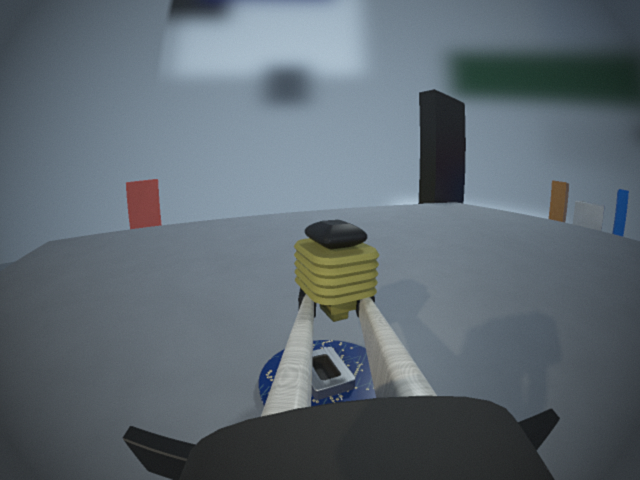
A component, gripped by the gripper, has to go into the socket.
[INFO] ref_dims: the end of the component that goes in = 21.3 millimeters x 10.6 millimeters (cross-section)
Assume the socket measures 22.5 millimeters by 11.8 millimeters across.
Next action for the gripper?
Shift the component 5.0 mm left and 16.9 mm to the near side. Then slide it straight in.
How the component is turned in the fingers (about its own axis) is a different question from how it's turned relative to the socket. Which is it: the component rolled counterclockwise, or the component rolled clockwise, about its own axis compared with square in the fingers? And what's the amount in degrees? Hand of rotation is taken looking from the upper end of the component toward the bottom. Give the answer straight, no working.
counterclockwise, 23°
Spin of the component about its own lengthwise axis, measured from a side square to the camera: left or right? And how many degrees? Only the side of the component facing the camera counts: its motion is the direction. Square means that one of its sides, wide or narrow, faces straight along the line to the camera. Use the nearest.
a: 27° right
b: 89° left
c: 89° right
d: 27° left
a
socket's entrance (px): [324, 366]
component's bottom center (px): [333, 312]
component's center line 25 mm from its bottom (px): [334, 275]
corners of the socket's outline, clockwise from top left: [309, 358], [325, 354], [340, 374], [322, 380]
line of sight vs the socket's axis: 49°
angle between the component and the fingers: 90°
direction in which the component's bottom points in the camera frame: [0.00, 0.97, 0.24]
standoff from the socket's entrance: 29.8 mm
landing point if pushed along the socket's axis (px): [332, 350]
